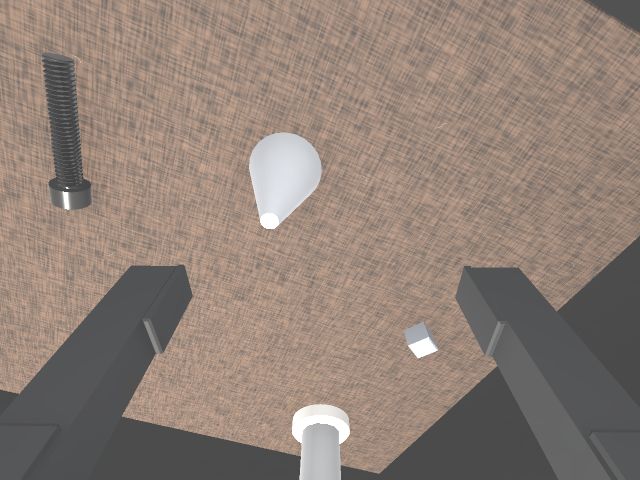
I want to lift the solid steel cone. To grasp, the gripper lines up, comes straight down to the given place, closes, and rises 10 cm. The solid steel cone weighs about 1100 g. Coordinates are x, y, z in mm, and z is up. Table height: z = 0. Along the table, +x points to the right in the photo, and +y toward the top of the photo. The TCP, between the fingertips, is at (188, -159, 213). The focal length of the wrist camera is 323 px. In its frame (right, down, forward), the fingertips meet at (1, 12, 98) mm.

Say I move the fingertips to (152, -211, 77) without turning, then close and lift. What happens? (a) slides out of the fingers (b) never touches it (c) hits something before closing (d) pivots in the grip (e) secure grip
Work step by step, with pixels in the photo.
Open fingertips: (220, 220) and (330, 220)
Their height above the table: 77 mm
Way in: clear.
The fingers overlap it by 23 mm from their tips.
They meet a corner or a slope.
That's too steep for friction to hold.
Answer: a
